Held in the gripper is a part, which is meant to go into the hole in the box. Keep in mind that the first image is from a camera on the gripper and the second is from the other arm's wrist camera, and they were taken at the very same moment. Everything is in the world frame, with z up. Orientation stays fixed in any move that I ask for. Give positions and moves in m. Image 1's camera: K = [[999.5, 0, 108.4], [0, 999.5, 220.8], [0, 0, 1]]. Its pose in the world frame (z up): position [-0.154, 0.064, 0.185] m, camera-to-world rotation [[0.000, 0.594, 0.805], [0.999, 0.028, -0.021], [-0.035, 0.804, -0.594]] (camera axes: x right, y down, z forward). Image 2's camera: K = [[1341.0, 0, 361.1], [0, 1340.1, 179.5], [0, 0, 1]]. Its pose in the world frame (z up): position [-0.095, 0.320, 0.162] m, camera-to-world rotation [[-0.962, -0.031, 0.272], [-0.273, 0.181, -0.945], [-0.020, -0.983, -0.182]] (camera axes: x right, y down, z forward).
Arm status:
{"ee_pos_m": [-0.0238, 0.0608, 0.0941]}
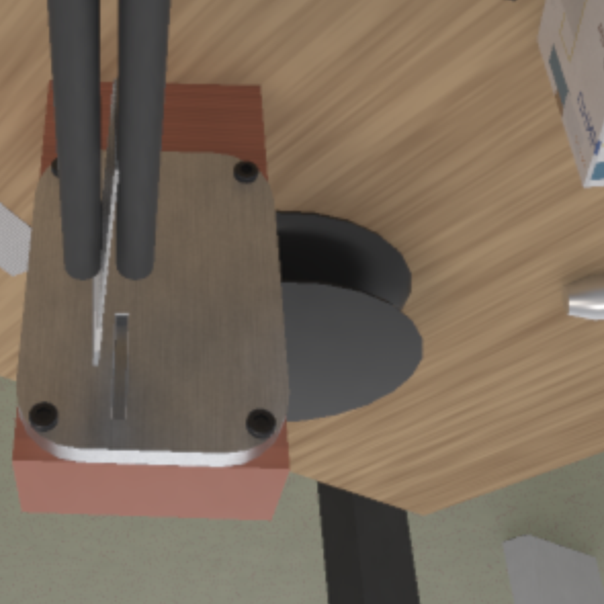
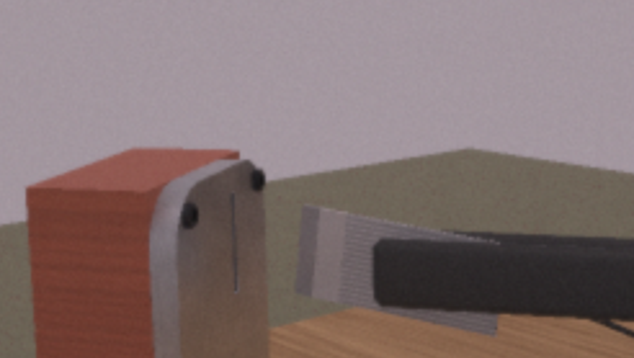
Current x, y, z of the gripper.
[-0.0238, 0.0608, 0.0941]
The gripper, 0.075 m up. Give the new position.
[-0.0238, 0.0608, 0.1691]
